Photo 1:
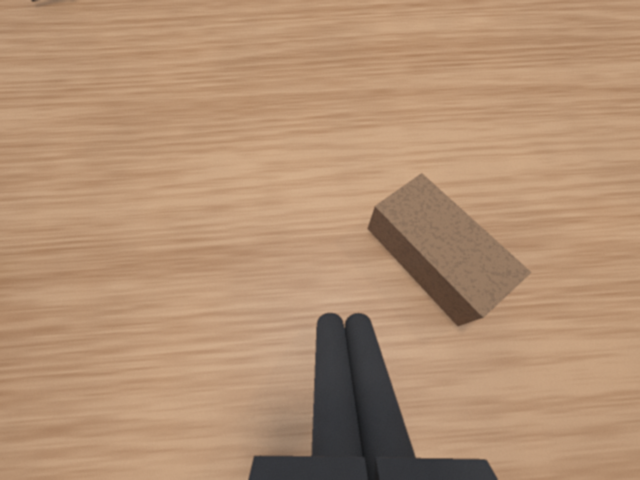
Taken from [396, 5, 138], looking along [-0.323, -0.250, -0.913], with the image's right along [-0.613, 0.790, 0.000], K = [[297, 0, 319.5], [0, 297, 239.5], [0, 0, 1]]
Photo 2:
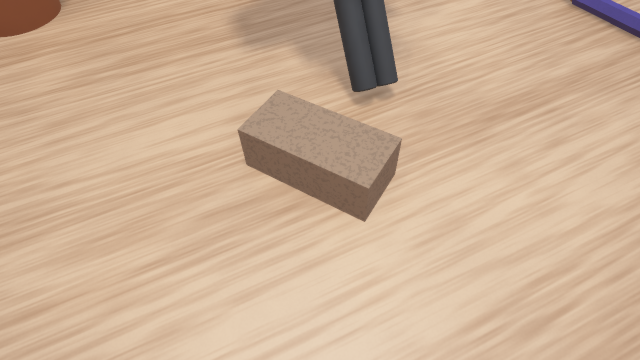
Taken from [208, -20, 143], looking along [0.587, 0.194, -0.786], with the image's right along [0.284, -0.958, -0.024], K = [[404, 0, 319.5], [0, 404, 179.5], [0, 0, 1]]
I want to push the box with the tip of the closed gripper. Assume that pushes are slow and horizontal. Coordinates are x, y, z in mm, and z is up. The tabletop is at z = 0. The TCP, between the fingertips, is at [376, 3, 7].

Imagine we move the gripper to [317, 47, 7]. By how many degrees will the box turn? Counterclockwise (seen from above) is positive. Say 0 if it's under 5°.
43

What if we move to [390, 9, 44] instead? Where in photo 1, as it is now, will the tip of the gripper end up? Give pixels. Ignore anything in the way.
[339, 365]

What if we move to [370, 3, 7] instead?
[351, 317]
